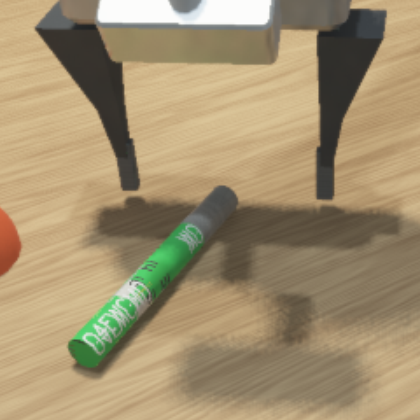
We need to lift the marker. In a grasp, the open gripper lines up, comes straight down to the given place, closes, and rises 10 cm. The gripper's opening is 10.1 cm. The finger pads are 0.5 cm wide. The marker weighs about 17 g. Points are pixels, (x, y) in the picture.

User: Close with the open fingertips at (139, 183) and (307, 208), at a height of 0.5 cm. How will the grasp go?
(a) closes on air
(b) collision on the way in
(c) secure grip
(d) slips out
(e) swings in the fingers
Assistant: a
